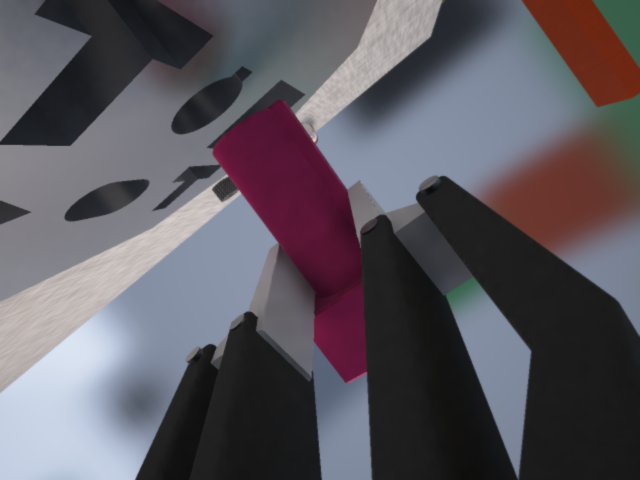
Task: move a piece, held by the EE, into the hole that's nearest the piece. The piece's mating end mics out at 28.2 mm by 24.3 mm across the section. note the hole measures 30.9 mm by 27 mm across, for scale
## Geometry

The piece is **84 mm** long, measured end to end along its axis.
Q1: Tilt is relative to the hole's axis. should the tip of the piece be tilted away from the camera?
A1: yes
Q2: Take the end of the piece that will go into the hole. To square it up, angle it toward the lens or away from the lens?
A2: Away from the lens
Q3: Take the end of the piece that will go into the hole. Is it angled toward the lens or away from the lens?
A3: Toward the lens
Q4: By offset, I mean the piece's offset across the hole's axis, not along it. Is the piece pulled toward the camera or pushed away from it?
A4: pulled
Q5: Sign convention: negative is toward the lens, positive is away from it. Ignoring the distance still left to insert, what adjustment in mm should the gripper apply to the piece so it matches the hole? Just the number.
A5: 1.4
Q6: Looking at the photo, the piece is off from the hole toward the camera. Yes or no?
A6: Yes
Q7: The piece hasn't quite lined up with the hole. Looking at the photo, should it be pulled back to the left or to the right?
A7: It should be pulled back to the left.
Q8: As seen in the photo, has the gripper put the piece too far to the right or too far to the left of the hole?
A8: It has put it too far to the right.
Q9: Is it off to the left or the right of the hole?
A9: right
